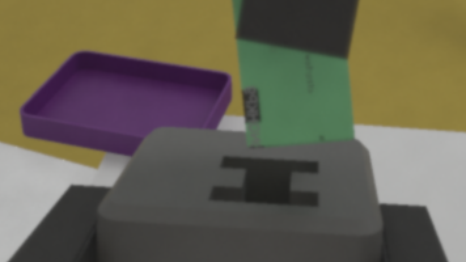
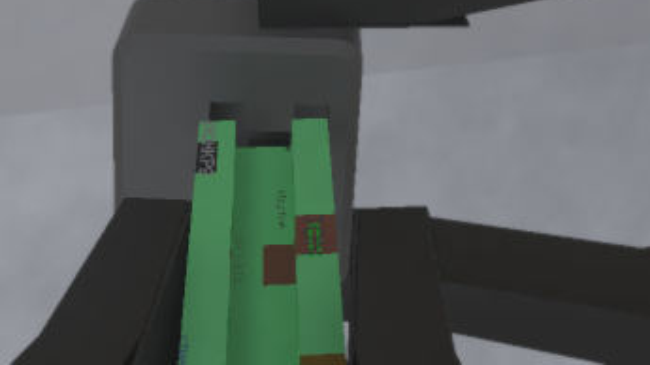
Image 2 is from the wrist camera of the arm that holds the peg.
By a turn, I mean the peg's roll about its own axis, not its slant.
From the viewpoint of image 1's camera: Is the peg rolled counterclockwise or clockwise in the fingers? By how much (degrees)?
Clockwise, 1 degree
